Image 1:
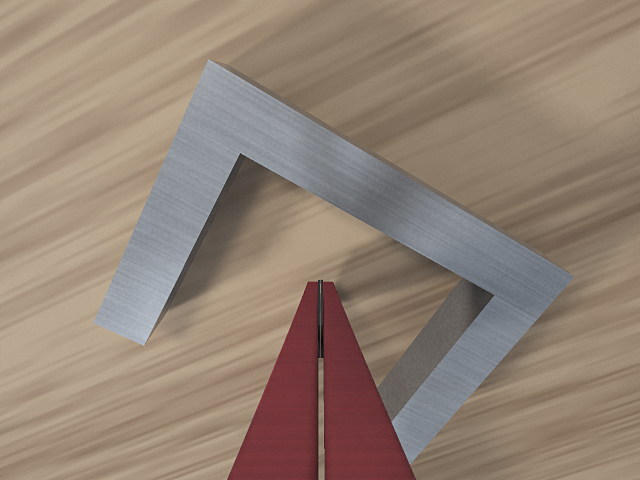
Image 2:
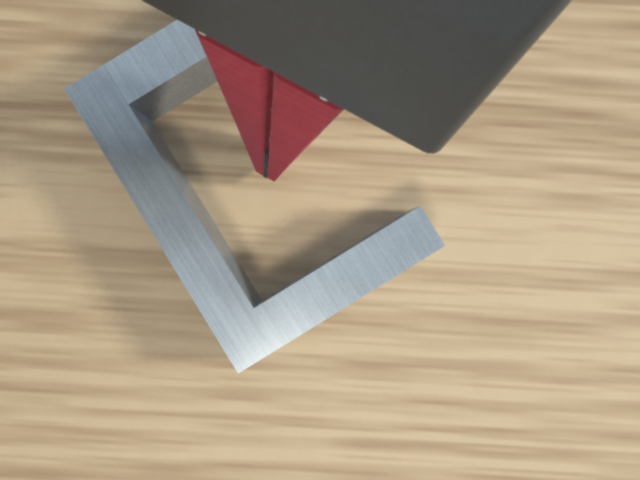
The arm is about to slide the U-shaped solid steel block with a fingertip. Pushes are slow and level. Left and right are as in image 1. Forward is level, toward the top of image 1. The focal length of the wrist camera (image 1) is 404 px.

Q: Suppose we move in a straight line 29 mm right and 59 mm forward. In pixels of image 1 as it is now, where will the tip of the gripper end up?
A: (409, 134)

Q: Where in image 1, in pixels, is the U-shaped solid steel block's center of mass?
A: (346, 256)

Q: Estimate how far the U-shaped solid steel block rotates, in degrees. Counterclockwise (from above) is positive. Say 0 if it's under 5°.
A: 0
